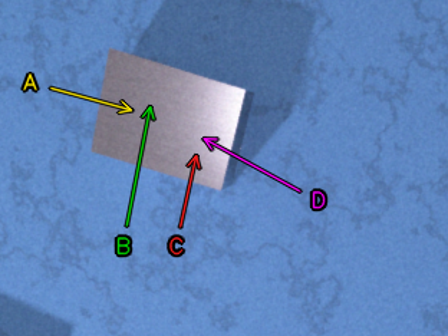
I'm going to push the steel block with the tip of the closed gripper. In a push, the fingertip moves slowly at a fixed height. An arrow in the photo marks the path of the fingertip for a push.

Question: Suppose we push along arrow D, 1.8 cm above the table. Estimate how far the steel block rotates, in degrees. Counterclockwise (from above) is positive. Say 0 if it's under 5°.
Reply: 0
